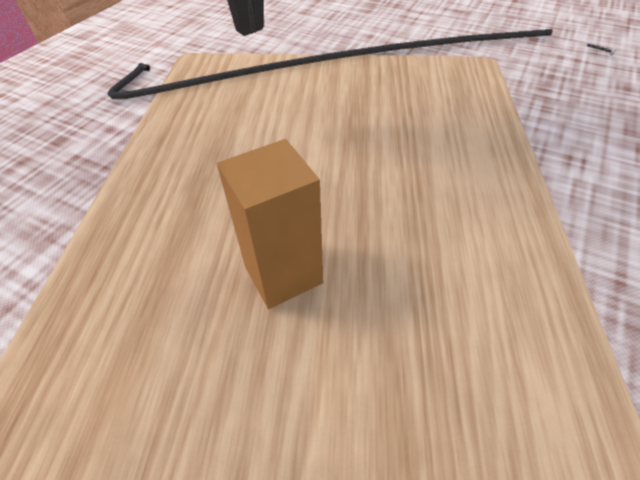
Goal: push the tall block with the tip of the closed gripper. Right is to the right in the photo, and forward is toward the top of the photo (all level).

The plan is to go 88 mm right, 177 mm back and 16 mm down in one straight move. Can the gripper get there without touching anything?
Yes
